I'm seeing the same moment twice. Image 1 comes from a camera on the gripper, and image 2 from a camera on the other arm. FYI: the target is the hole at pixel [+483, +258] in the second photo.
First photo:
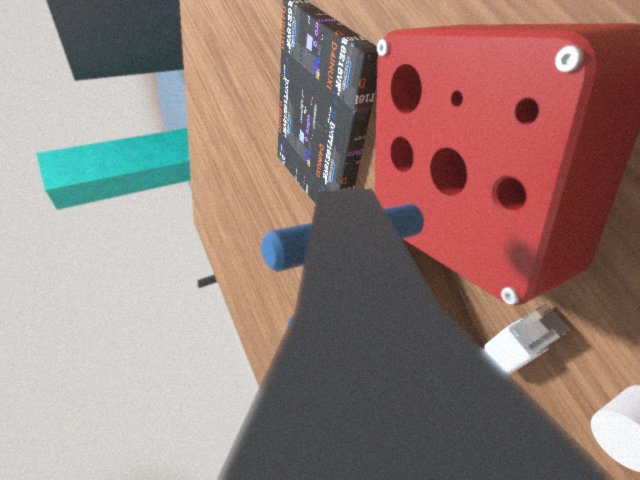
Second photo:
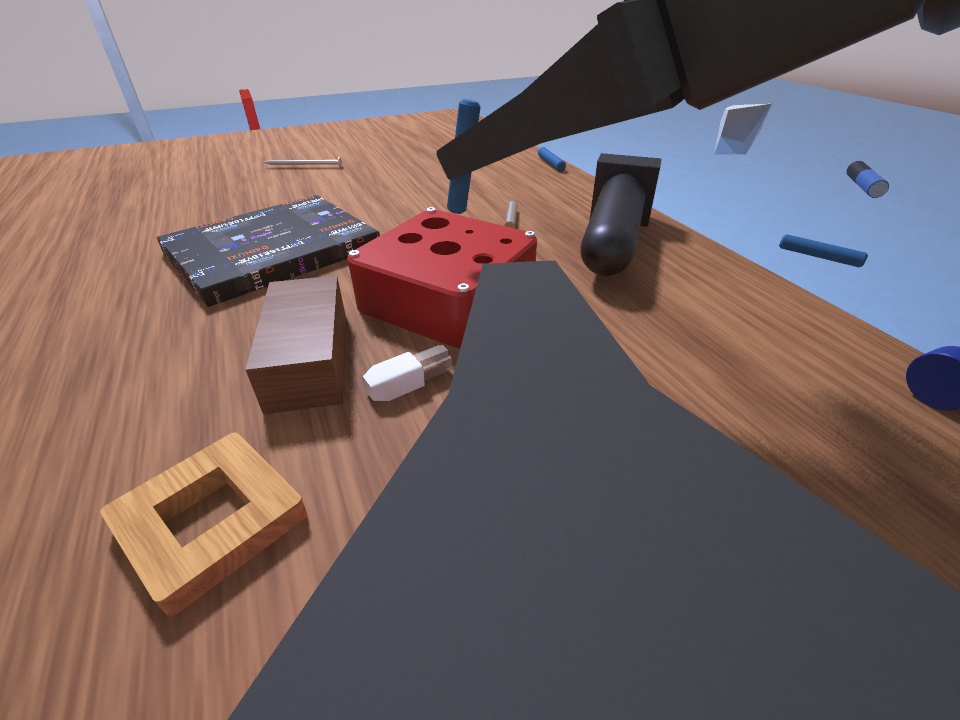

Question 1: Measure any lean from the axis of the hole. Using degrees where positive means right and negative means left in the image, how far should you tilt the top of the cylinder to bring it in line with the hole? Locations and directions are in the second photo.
-10°
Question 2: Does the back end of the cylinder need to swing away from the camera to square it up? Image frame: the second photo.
No
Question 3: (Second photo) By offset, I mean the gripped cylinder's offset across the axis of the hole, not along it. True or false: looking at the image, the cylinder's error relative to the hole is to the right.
False
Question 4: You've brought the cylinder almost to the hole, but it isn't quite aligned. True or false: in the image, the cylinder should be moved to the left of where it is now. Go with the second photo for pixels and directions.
False
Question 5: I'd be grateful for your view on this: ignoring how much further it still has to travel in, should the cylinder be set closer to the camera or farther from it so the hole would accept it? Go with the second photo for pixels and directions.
closer
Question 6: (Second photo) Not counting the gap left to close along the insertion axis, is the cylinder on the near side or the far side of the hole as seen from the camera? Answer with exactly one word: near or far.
far
